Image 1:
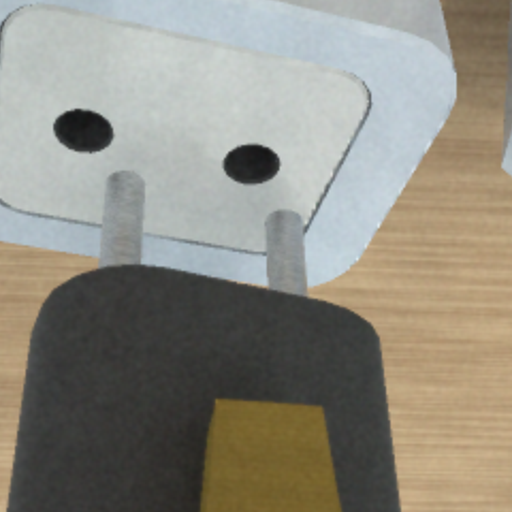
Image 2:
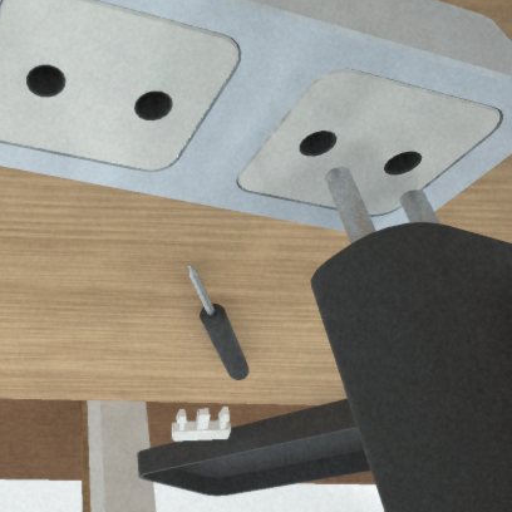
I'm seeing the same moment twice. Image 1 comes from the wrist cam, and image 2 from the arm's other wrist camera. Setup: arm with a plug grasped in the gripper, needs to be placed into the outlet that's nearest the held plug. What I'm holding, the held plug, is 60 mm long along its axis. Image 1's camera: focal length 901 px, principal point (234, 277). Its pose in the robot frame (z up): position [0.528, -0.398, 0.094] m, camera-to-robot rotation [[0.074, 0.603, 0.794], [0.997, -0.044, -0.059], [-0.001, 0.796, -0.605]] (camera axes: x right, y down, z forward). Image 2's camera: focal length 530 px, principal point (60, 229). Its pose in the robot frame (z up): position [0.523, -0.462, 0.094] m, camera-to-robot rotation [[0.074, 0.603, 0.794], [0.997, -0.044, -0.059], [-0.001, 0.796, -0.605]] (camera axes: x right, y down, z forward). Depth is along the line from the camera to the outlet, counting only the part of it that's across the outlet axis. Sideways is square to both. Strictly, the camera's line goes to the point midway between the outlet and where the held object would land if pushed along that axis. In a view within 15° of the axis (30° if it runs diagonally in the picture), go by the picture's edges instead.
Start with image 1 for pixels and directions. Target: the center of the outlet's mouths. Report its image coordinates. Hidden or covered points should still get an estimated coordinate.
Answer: (169, 148)

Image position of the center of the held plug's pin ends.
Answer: (206, 200)

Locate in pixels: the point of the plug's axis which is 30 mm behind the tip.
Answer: (205, 443)

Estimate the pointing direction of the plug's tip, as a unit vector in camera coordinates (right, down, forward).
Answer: [-0.01, -0.82, 0.58]

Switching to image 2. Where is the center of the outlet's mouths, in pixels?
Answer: (361, 153)

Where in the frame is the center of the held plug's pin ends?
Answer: (374, 184)

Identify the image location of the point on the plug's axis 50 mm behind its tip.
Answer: (502, 460)

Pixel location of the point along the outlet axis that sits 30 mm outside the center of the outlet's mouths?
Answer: (427, 292)

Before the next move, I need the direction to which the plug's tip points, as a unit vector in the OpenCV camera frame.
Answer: [-0.01, -0.82, 0.58]

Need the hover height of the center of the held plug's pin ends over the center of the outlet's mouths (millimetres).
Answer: 3 mm

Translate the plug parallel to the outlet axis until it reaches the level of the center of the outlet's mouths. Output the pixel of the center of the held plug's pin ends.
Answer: (369, 173)

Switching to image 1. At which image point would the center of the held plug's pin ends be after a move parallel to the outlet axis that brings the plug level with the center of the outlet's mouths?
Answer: (207, 181)

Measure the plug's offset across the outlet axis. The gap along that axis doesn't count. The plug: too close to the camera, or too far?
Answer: Too far

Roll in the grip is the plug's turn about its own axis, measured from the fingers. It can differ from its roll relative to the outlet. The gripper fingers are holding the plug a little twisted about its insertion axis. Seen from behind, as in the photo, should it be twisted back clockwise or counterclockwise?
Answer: Counterclockwise

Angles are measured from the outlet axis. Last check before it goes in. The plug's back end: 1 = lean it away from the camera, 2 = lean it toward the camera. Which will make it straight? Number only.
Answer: 2

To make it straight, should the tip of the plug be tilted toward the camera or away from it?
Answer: The tip should be tilted 2° away from the camera.

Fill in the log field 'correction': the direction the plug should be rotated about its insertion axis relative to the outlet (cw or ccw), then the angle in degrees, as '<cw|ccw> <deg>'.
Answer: ccw 6

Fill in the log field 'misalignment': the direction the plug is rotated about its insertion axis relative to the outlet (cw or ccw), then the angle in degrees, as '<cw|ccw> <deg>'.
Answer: cw 6
